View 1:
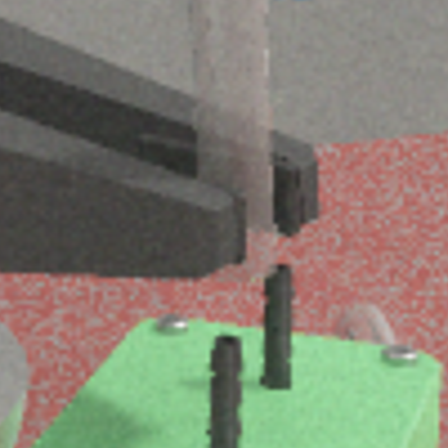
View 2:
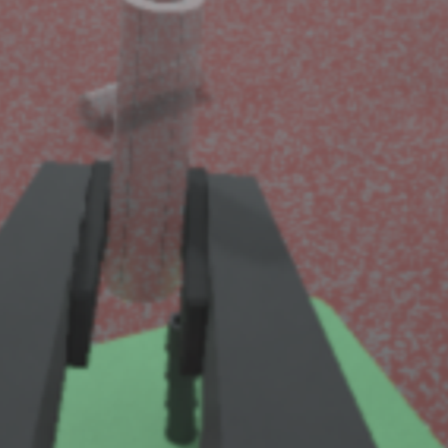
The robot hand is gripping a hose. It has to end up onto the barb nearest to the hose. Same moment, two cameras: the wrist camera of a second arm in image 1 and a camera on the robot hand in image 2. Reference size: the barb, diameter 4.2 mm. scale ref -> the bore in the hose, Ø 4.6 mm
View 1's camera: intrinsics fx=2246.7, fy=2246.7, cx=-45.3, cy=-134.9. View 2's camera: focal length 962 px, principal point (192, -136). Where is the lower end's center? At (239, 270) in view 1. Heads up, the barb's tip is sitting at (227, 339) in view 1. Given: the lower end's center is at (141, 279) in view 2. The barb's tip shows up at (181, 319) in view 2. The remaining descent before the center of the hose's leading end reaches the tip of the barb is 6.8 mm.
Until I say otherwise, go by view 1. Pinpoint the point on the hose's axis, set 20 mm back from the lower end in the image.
(232, 109)

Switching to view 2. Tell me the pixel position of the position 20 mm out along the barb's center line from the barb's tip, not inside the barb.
(182, 167)

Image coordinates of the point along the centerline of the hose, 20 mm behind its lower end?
(153, 123)

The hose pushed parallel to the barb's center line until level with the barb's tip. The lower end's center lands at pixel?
(141, 330)

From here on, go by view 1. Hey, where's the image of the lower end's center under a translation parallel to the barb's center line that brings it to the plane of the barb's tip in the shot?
(237, 325)

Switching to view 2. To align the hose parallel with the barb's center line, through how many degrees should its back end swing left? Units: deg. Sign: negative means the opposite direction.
4

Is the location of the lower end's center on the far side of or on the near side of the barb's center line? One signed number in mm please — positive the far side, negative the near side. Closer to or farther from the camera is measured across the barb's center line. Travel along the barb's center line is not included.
-2

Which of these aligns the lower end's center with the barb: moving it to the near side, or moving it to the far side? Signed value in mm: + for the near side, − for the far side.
-2

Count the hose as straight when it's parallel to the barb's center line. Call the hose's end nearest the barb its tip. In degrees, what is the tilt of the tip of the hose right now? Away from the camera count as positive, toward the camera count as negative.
+2°
